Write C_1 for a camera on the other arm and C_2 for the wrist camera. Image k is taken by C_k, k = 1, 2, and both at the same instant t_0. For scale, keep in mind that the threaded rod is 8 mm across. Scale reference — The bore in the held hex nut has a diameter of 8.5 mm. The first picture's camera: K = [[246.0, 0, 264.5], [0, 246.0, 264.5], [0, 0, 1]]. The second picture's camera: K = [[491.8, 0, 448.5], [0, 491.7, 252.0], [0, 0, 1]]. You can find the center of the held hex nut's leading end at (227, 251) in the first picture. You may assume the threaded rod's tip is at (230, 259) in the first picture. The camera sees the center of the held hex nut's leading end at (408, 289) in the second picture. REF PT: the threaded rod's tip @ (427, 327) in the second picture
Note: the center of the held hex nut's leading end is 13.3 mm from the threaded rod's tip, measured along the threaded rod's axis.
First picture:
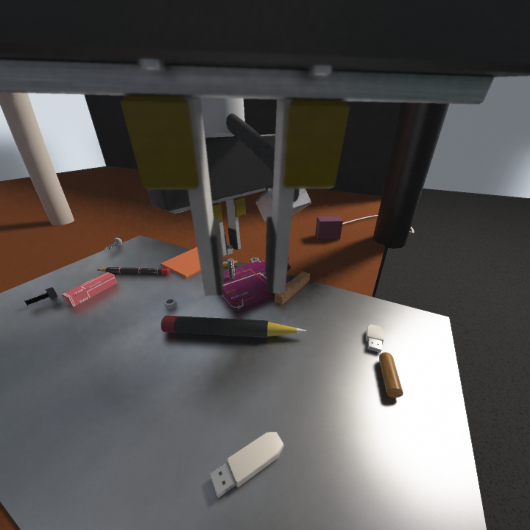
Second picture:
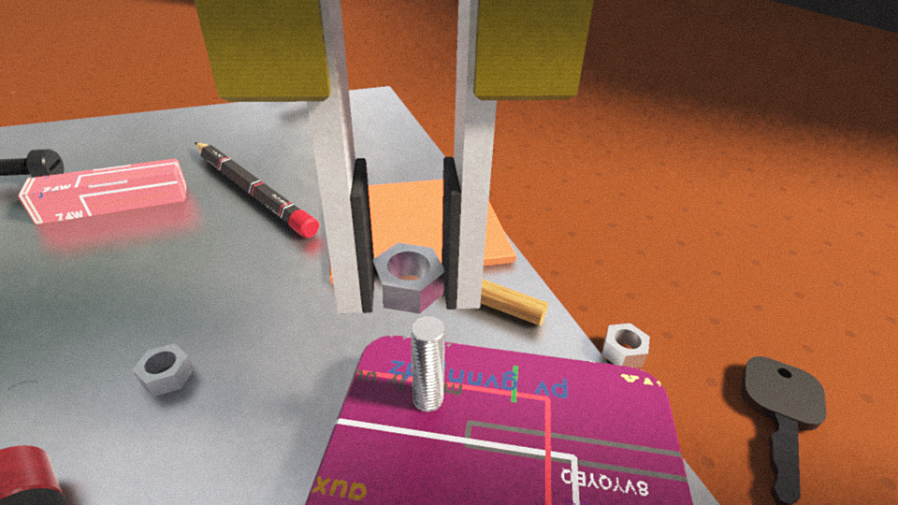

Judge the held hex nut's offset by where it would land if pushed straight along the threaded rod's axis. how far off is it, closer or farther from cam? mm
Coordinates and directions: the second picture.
closer, 1.4 mm

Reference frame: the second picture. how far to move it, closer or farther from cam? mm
farther, 1.4 mm

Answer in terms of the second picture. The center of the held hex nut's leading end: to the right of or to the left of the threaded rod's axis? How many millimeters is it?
4.2 mm left

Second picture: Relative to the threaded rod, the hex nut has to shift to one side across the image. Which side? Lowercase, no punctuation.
right

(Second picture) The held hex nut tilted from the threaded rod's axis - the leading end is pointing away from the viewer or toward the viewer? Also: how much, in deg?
3° away

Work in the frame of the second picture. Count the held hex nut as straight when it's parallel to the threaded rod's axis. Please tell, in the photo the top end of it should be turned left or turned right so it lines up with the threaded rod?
left
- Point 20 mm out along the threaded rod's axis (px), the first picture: (229, 245)
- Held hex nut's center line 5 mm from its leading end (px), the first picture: (227, 248)
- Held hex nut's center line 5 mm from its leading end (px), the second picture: (408, 271)
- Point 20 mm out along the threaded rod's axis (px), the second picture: (428, 259)
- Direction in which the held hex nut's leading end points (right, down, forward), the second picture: [-0.07, 0.75, 0.66]
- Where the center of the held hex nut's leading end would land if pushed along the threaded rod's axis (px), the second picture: (409, 333)
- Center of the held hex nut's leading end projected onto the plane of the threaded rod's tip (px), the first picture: (228, 261)
